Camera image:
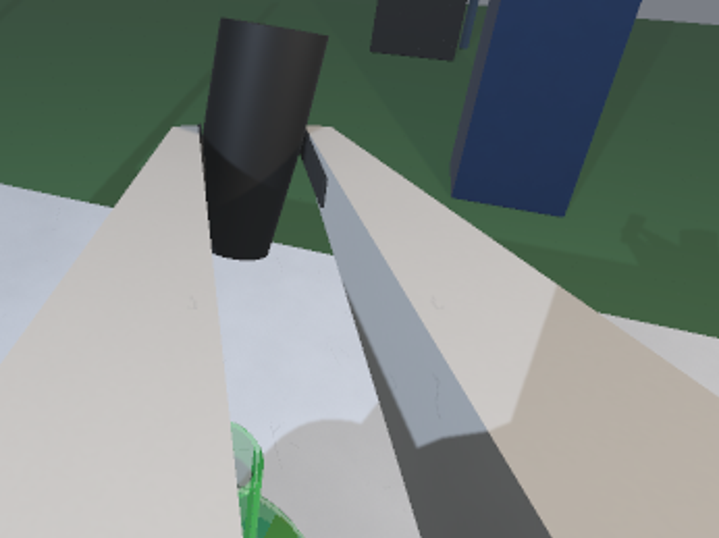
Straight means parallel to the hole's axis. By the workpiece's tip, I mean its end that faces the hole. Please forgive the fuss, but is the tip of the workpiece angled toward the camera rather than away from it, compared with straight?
Yes
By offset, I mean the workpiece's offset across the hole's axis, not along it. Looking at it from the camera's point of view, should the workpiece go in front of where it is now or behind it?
behind
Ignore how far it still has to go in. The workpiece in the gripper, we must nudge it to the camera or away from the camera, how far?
Away from the camera, 1 mm.
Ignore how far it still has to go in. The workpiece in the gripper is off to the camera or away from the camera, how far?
To the camera, 1 mm.
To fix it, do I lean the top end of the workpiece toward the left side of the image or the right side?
Left side
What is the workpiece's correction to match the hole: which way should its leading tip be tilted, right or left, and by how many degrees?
Right, 8 degrees
